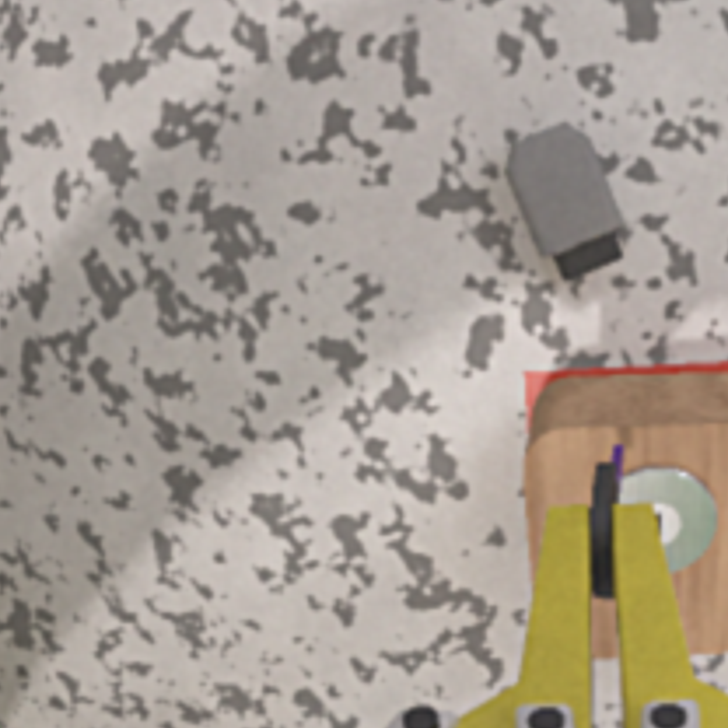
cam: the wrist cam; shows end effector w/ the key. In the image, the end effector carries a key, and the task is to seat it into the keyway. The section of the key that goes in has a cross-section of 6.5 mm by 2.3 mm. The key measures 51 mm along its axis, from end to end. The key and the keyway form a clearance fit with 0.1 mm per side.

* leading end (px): (619, 453)
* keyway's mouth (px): (655, 524)
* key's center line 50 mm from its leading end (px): (599, 560)
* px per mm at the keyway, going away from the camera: 3.4
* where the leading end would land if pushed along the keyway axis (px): (619, 447)

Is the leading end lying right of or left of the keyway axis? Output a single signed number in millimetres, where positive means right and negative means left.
-6.5

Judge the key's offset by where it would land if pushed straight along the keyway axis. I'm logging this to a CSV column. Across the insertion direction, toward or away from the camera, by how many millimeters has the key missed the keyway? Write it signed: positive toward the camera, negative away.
22.7

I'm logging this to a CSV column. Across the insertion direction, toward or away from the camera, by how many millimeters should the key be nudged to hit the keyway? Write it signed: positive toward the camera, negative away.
-22.7

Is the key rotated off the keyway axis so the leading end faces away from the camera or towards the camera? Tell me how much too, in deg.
away, 3.5 degrees

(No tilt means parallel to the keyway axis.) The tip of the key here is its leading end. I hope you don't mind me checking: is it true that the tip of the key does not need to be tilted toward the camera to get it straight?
No

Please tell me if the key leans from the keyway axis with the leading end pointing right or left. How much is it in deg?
right, 5.7 degrees

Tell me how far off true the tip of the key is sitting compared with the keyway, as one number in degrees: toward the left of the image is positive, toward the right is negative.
-5.7°

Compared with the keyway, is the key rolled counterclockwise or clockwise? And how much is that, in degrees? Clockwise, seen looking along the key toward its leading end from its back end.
Hard to tell from this view: probably between 29.0 degrees clockwise and 8.0 degrees counterclockwise. A closer look or another angle would help.
